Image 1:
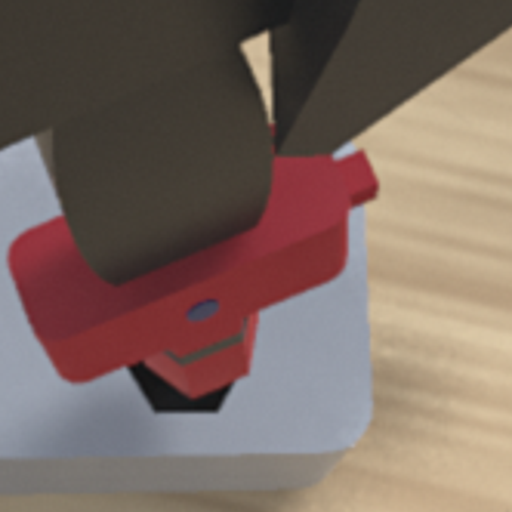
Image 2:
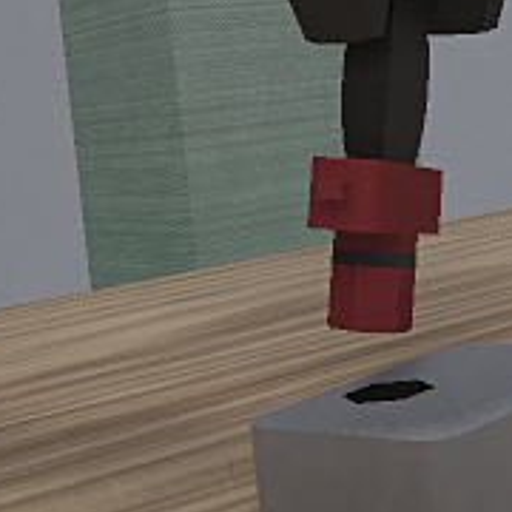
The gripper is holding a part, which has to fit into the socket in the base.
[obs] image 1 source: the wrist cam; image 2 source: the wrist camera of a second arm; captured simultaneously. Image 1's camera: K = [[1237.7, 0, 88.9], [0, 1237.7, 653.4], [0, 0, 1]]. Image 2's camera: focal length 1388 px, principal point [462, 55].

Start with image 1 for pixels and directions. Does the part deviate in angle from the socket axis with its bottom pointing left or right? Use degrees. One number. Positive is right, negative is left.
+11.8
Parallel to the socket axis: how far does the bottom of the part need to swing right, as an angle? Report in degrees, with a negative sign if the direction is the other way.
-11.8
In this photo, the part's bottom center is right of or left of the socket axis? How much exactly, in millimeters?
Right, 1.6 mm
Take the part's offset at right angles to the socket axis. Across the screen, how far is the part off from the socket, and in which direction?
1.6 mm to the right
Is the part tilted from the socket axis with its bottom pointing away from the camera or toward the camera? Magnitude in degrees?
Toward, 1.2°
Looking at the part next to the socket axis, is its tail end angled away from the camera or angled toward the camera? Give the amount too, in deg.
Away, 1.2°
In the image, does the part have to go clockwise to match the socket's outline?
Yes.
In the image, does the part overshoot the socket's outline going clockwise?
No.
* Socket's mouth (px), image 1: [185, 359]
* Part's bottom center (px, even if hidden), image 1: [202, 343]
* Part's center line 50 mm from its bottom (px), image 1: [138, 87]
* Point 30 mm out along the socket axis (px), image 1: [208, 264]
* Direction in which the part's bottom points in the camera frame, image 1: [0.19, 0.16, 0.97]
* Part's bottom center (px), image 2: [369, 329]
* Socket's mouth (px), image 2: [388, 391]
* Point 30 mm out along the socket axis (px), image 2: [367, 211]
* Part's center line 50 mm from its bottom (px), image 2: [390, 31]
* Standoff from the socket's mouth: 10.5 mm
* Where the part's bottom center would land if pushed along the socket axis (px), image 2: [376, 392]
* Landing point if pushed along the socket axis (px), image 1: [194, 371]
